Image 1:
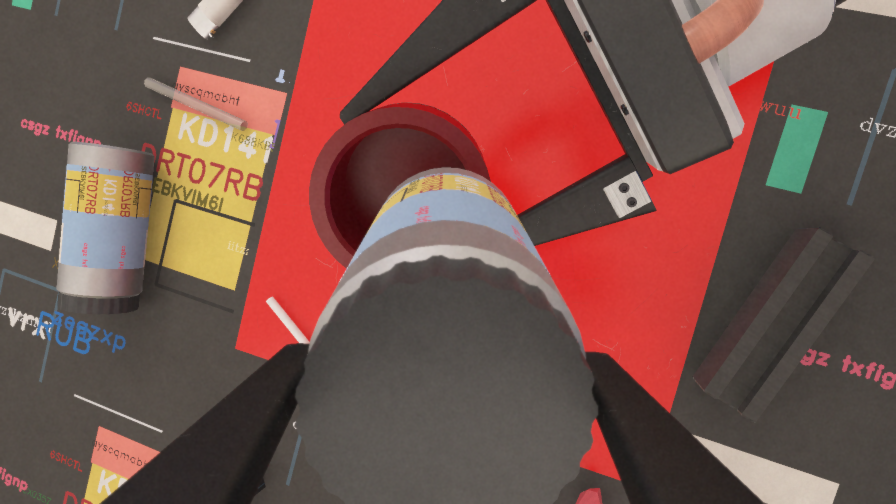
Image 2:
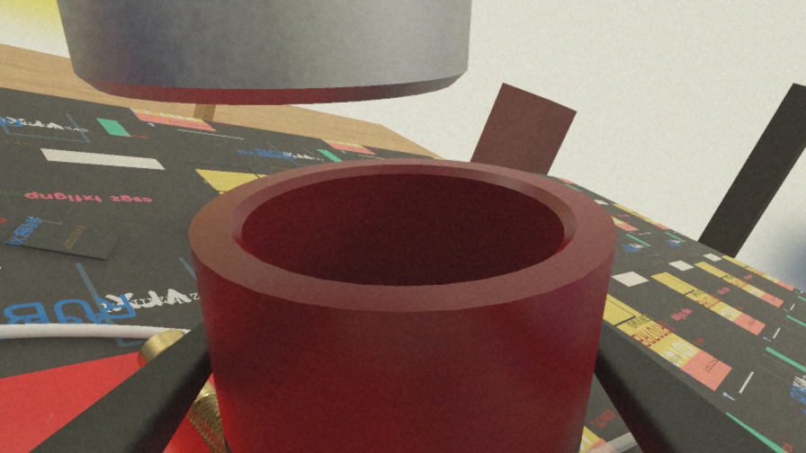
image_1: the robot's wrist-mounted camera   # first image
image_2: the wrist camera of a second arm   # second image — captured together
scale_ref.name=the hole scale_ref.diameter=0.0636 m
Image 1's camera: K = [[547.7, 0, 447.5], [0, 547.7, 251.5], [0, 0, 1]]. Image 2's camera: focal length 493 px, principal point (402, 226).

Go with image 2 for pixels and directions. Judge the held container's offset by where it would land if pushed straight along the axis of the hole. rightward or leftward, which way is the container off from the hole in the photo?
leftward
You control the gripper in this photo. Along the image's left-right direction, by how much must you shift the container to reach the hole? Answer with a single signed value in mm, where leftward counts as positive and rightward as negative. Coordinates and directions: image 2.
-20 mm
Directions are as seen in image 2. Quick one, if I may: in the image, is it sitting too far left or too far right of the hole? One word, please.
left
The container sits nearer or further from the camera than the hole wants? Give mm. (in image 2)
Nearer, 11 mm.
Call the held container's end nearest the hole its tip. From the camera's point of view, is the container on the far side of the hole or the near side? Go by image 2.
The near side
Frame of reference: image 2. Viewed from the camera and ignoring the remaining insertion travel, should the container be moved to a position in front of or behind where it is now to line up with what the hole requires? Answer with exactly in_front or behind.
behind
